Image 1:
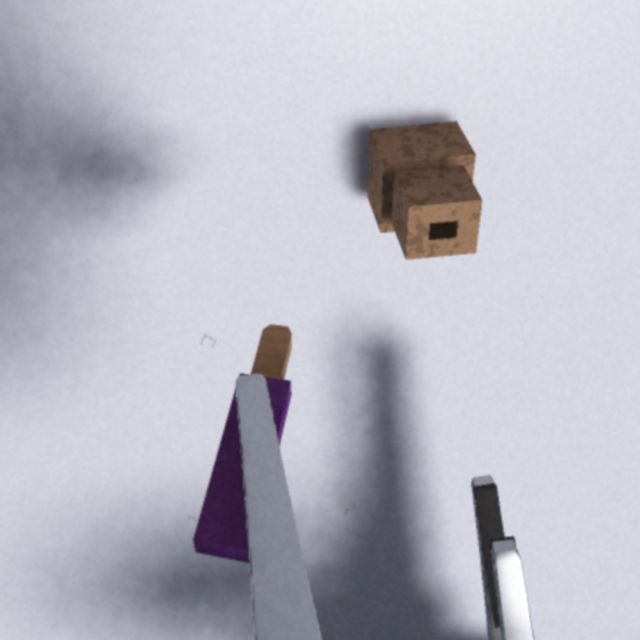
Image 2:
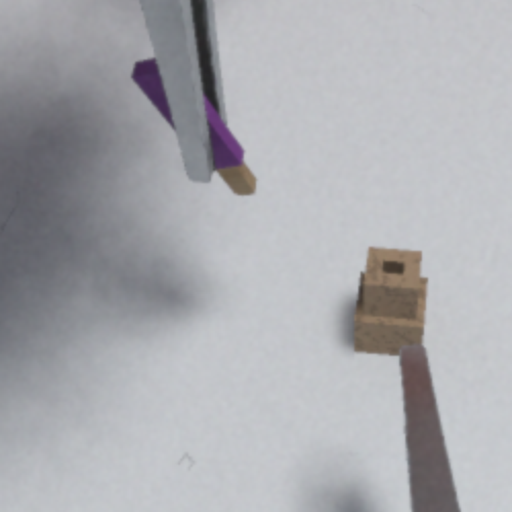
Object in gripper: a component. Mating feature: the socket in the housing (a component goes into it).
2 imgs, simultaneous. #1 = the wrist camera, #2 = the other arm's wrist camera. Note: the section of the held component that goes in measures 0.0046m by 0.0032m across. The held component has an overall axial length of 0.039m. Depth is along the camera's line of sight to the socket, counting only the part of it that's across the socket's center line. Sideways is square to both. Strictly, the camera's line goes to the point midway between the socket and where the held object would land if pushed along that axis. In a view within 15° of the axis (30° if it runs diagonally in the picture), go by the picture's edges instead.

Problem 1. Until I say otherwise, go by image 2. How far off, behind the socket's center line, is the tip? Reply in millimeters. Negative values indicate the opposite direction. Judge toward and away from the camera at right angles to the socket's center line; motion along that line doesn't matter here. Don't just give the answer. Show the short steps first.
Image 2: tip at [249, 191], socket at [393, 267]
Image 1: tip at [279, 329], socket at [443, 230]
Let g be the gap along the axis, d the offset away from image 2's camera, and s the offset to the right in image 2
s ≈ -30.7 mm
In image 2 it looks 14.4 mm out along the axis: 0.64 g + 0.76 d + 0.1 s = 14.4
In image 1 it looks 3.8 mm out along the axis: 0.61 g - 0.77 d + 0.19 s = 3.8
Solving: g = 21.7 mm, d = 4.7 mm
=> 4.7
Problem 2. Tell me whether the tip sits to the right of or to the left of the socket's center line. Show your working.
Tip at [249, 191], socket at [393, 267]
Gap along the axis ≈ 21.6 mm
Pushed straight in, it lands at [258, 257]
Its miss has a component of 133.9 px to the left
Scale that way ≈ 4.36 px/mm
Offset = 133.9 / 4.36 = 30.7 mm
=> Left
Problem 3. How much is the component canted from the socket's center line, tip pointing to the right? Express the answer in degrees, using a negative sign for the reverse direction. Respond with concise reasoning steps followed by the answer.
Tip at [249, 191]
30 mm back along its center line: [177, 97]
If it were straight, that would be at [232, 73]
The difference has a component of 56.1 px to the left
At about 5.53 px/mm, that's 56.1 / 5.53 = 10.1 mm
Its back end leans asin(10.1 / 30) = 20° that way, so its tip points to the right
=> 20
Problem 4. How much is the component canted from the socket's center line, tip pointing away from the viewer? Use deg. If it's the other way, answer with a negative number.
8
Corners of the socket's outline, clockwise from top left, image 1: [429, 223], [458, 220], [456, 237], [428, 240]
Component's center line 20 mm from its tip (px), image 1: [252, 435]
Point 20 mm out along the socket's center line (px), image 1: [475, 301]
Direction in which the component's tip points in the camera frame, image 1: [0.25, -0.73, 0.63]
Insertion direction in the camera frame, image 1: [-0.04, -0.60, 0.80]
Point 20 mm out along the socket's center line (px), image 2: [396, 206]
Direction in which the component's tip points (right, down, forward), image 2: [0.33, 0.47, 0.82]
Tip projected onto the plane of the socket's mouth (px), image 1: [264, 250]
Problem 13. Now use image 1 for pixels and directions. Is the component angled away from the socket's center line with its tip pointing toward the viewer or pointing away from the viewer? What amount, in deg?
5° toward
